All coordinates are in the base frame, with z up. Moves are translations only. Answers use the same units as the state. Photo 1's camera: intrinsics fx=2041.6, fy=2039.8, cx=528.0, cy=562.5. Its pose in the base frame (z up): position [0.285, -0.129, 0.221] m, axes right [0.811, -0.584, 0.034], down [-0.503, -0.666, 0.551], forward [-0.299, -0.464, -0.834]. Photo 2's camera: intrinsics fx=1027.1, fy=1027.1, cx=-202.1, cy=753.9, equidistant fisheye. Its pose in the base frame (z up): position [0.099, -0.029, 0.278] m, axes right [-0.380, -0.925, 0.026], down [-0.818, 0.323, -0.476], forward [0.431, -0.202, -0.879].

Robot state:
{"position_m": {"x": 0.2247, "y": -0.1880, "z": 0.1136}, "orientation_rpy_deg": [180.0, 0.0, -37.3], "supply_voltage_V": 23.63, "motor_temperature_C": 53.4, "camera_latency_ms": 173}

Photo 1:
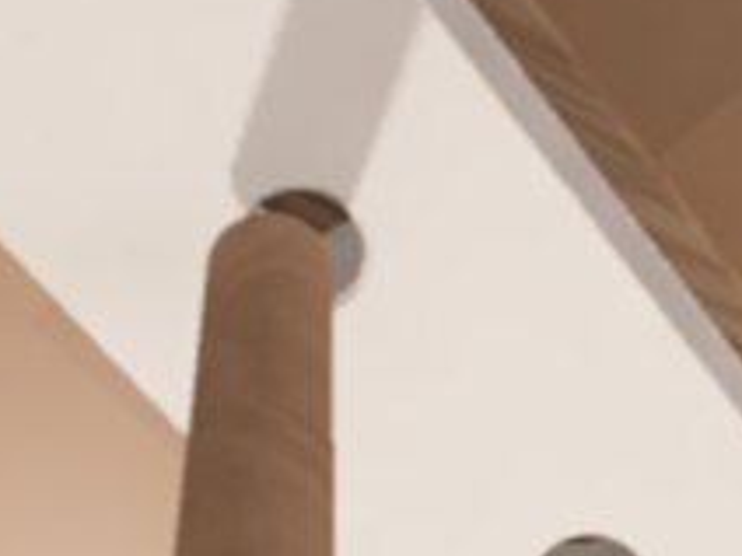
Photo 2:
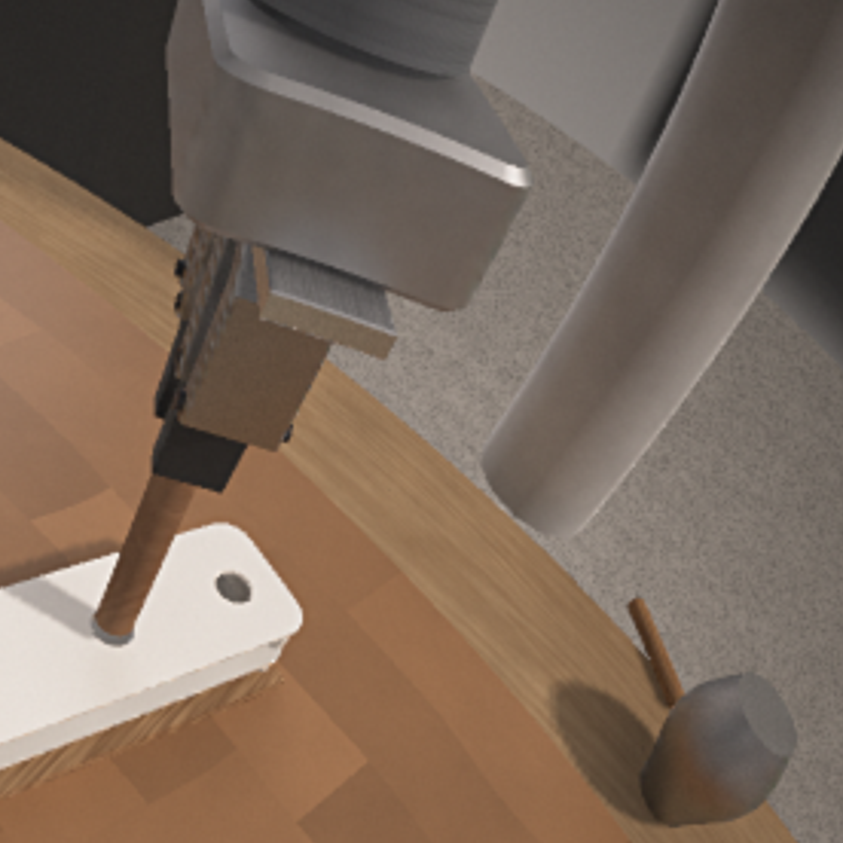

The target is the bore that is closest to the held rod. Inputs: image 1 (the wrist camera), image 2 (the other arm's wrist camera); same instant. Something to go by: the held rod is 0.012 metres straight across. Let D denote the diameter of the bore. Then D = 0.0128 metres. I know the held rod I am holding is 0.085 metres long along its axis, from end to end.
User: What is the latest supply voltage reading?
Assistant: 23.63 V
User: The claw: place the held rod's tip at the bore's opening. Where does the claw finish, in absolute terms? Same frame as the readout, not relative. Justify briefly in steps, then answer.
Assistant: Now at {"x": 0.2247, "y": -0.1880, "z": 0.1136}
Move by {"x": 0.0013, "y": -0.0024, "z": -0.0067}
x: 0.2247 + 0.0013 = 0.2260
y: -0.1880 - 0.0024 = -0.1904
z: 0.1136 - 0.0067 = 0.1069
So: {"x": 0.2260, "y": -0.1904, "z": 0.1069}
